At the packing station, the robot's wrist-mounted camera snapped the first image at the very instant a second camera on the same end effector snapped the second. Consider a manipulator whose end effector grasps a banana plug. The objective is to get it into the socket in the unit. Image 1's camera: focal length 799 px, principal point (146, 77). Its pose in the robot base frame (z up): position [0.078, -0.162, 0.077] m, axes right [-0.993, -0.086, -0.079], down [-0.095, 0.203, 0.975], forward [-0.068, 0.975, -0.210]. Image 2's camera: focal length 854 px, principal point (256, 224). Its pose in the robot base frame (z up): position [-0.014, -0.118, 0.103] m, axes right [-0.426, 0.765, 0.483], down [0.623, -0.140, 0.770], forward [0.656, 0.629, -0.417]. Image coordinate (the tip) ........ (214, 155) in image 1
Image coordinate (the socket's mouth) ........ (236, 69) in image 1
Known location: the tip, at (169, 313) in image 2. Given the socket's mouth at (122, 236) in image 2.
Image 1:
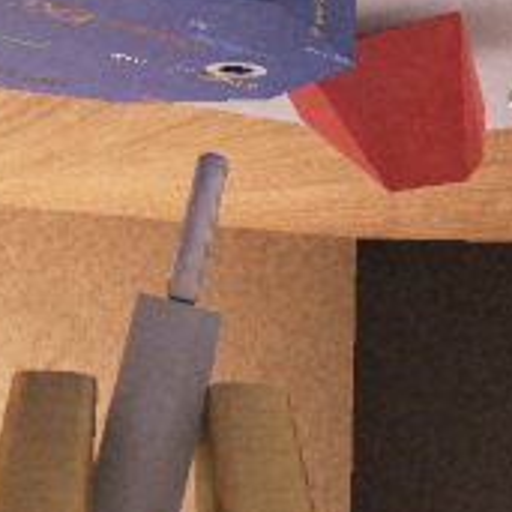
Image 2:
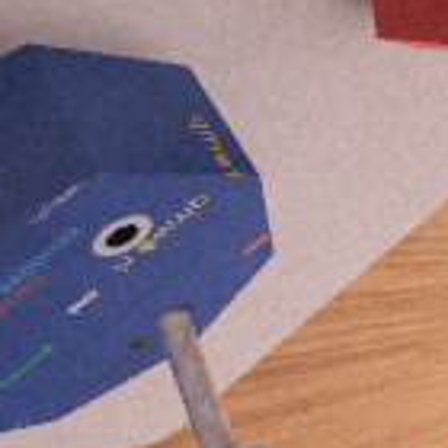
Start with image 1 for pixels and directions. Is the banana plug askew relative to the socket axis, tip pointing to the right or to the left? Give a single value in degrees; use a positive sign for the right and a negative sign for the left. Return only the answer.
9.4

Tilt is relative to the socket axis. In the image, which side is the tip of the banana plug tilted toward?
Right

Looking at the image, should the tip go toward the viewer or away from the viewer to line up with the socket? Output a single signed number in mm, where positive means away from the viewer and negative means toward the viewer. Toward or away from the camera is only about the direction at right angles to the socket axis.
-1.5

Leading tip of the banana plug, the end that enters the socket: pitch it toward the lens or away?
Toward the lens

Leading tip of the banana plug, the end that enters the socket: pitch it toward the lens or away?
Toward the lens

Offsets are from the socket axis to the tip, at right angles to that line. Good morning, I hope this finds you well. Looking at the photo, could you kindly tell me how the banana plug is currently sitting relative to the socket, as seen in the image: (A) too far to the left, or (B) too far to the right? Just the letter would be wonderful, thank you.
A

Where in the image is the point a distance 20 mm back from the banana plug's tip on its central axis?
(176, 320)

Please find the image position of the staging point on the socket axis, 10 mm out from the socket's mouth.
(231, 149)

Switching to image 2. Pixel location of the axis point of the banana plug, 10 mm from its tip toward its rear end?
(199, 394)

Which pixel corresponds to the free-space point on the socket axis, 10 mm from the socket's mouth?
(158, 304)

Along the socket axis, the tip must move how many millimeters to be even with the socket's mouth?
10.7 mm

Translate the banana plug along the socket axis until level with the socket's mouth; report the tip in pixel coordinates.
(130, 242)

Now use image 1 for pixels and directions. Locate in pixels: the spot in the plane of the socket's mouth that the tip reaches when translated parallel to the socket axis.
(220, 71)
